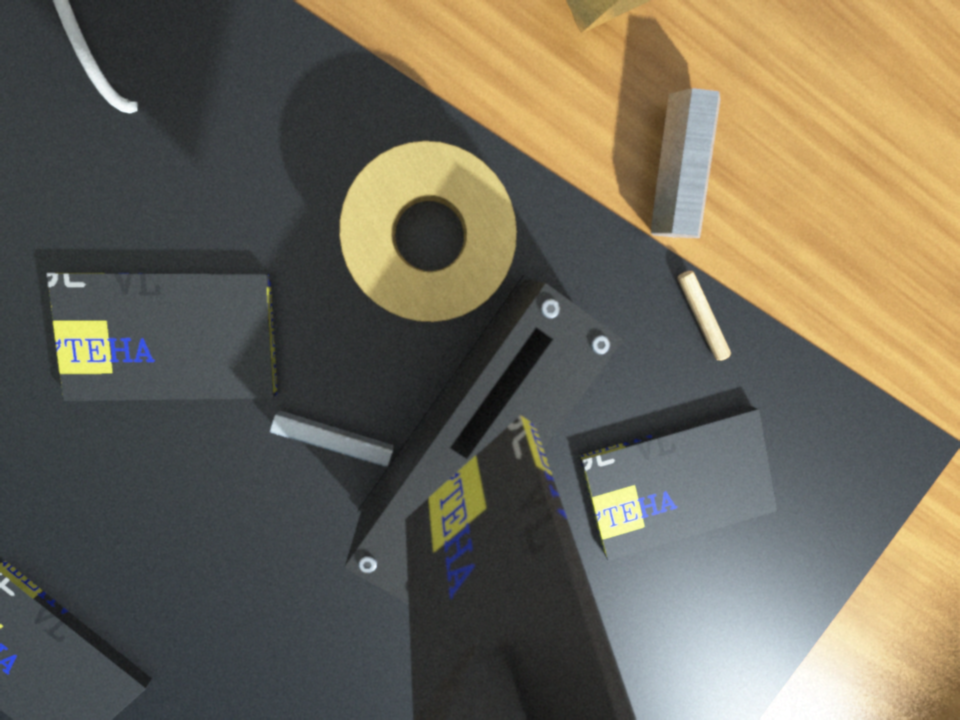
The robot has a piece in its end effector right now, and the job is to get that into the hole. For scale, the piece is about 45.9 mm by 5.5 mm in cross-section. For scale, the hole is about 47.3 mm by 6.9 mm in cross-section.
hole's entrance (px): (500, 394)
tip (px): (467, 473)
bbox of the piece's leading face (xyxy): [405, 414, 534, 525]
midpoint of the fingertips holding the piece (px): (515, 671)
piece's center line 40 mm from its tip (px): (490, 611)
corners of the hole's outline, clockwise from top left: (536, 326), (553, 339), (467, 459), (449, 448)
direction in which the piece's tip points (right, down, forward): [-0.14, -0.55, 0.82]
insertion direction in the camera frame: [-0.08, -0.18, 0.98]
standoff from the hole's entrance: 28.8 mm
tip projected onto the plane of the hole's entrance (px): (462, 439)
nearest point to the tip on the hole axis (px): (513, 420)
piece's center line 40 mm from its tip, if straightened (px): (478, 549)

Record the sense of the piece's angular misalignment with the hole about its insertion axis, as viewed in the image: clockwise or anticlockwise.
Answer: clockwise

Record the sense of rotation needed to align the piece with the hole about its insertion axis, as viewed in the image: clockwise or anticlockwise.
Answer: anticlockwise

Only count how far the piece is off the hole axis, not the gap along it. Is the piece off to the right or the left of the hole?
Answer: It's off to the left.

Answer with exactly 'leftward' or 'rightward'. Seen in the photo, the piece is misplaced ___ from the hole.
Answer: leftward

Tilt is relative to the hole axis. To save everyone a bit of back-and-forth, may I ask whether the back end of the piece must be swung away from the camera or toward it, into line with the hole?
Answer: Toward

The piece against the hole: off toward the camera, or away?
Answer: away

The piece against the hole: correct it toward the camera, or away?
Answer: toward the camera
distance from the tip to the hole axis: 19.0 mm
